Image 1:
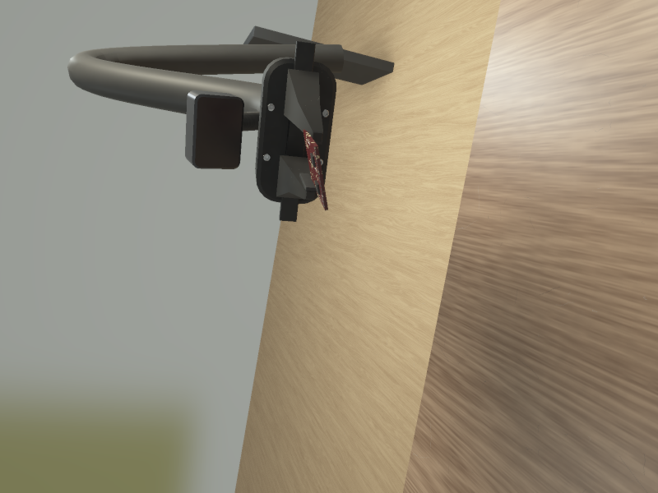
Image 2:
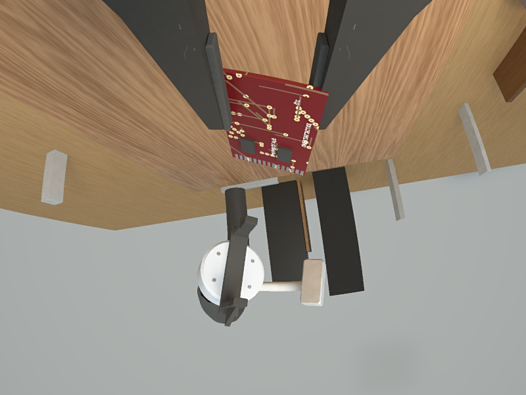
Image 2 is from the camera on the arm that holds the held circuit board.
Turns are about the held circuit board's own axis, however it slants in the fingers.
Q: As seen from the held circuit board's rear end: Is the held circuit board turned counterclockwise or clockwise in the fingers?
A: Clockwise
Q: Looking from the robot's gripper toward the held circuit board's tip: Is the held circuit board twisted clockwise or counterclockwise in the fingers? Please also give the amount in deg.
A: Clockwise, 16.0°
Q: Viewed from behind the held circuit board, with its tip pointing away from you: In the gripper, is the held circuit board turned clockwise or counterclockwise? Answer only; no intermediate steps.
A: Clockwise
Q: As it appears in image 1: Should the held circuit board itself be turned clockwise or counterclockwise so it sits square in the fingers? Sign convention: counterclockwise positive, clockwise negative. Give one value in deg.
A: -16.0
